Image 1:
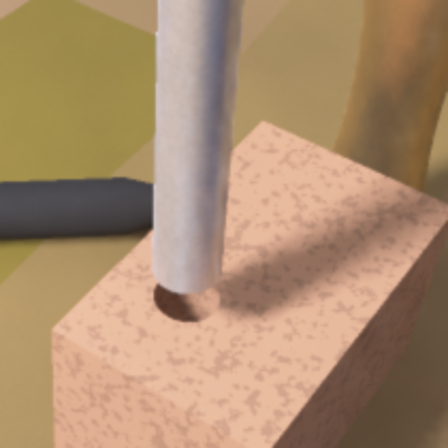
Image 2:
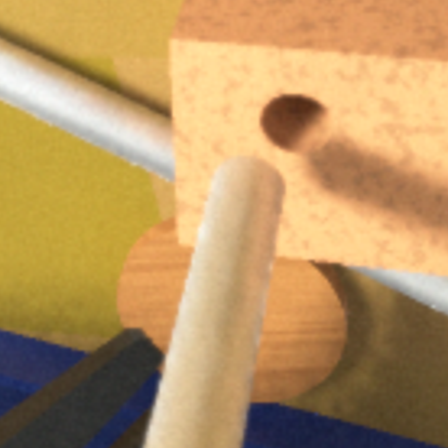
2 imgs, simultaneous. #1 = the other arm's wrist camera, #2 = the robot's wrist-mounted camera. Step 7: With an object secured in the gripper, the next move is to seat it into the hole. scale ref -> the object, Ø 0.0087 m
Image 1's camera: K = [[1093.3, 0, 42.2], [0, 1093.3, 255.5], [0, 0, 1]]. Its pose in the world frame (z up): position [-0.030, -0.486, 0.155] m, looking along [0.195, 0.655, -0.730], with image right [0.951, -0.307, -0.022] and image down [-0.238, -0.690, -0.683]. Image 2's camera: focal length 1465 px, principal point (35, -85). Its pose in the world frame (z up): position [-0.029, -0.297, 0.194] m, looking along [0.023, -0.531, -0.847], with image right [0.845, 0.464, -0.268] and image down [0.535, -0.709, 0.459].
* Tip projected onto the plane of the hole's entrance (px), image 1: (181, 323)
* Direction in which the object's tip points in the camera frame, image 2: [0.25, -0.41, 0.88]
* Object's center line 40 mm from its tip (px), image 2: (198, 422)
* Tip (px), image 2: (248, 186)
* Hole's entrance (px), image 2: (296, 123)
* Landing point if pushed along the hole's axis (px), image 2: (261, 133)
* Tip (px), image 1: (187, 269)
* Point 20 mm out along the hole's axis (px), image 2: (275, 226)
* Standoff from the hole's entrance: 10.8 mm
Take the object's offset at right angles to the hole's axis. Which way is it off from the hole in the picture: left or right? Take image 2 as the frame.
Left
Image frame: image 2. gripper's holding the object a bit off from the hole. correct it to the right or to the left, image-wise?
to the right
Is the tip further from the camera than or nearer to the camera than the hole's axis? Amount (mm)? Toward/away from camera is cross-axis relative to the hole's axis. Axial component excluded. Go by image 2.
Further, 2.8 mm
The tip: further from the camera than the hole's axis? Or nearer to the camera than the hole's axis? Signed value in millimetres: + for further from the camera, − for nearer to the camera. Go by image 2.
2.8
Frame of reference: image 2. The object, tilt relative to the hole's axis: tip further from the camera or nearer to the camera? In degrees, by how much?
Further, 4°
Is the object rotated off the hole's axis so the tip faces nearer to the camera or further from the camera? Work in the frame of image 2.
Further
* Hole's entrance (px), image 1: (186, 296)
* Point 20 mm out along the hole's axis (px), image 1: (198, 190)
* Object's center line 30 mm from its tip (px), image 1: (197, 69)
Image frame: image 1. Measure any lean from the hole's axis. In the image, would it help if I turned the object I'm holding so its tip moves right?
No
